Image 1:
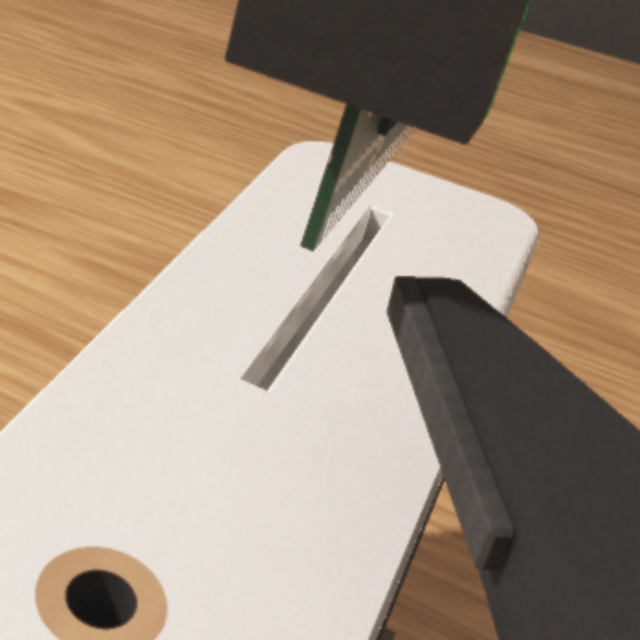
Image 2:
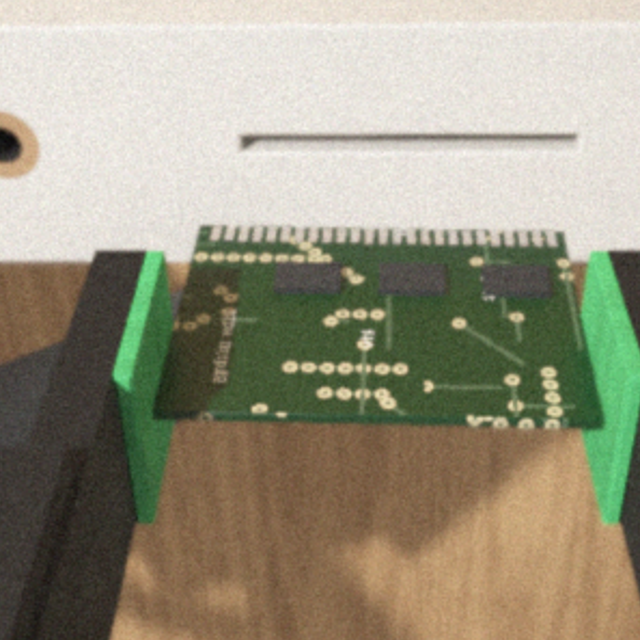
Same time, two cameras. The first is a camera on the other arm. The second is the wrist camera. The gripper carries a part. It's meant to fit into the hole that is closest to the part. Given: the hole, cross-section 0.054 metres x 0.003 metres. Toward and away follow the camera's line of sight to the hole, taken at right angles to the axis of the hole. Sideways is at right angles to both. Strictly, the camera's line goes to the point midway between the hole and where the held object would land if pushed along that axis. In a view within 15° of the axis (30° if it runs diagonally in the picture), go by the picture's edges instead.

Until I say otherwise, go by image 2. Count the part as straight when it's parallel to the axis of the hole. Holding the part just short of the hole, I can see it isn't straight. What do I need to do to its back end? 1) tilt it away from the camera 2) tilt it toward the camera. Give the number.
2
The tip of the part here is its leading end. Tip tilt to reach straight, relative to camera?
2° away from the camera.
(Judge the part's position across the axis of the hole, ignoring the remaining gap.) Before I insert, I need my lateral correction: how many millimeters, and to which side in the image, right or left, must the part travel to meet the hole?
4.2 mm, right
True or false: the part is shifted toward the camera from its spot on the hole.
False
